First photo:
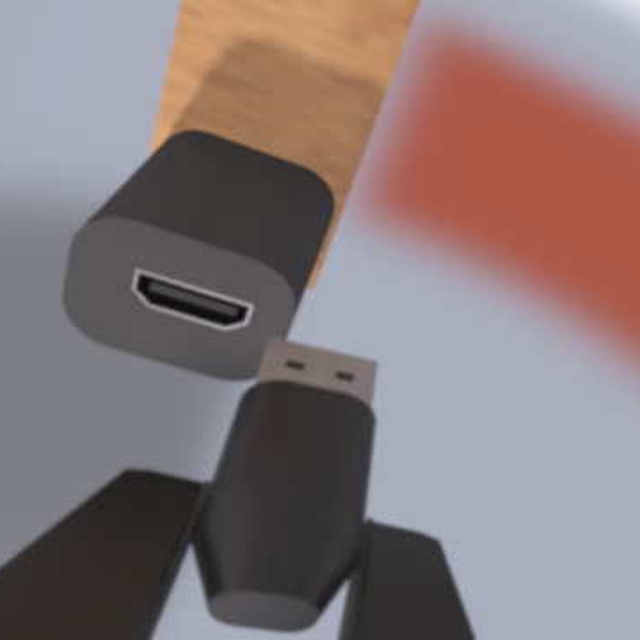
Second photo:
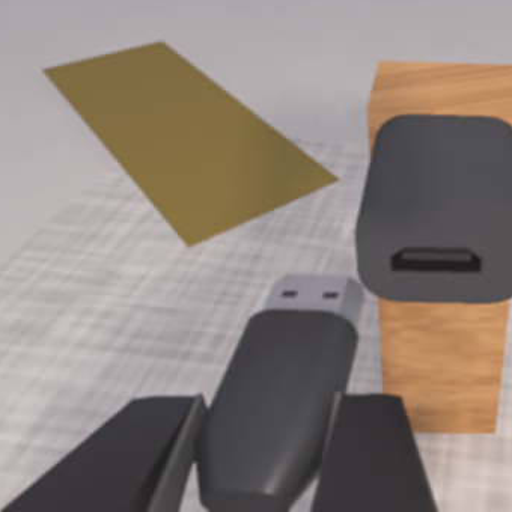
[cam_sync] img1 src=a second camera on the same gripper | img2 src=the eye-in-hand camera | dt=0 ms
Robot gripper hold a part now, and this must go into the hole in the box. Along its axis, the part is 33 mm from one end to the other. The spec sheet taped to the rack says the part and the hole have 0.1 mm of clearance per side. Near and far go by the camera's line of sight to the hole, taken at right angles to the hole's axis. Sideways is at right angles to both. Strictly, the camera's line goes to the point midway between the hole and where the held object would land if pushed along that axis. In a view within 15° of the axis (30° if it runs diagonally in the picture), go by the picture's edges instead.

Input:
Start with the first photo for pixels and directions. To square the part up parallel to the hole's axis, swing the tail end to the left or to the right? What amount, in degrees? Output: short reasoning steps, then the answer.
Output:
Tip at [321, 360]
30 mm back along its center line: [271, 578]
If it were straight, that would be at [253, 575]
The difference has a component of 17.9 px to the right
At about 10.64 px/mm, that's 17.9 / 10.64 = 1.7 mm
Its tail end leans asin(1.7 / 30) = 3° that way, so its tip points to the left
=> left, 3°
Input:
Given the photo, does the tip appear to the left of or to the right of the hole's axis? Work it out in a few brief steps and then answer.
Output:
Tip at [321, 360], hole at [191, 302]
Gap along the axis ≈ 4.7 mm
Pushed straight in, it lands at [328, 336]
Its miss has a component of 138.8 px to the right
Scale that way ≈ 7.75 px/mm
Offset = 138.8 / 7.75 = 17.9 mm
=> right
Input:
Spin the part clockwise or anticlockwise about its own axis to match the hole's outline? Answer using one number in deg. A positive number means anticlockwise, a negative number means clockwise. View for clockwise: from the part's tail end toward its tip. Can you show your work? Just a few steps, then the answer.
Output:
Across its tip, its midline runs from [266, 347] to [373, 372]
Matched to the hole, that would run from [267, 346] to [372, 373]
So it's rolled about 2° anticlockwise
=> -2
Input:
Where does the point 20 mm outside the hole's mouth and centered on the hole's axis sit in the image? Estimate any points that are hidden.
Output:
[123, 416]
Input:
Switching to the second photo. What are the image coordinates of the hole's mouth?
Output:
[436, 260]
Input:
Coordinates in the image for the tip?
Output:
[319, 284]
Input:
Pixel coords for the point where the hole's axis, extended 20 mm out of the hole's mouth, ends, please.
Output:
[431, 363]
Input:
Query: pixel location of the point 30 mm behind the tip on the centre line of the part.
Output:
[254, 475]
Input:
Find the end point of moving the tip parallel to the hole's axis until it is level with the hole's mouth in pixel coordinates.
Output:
[324, 263]
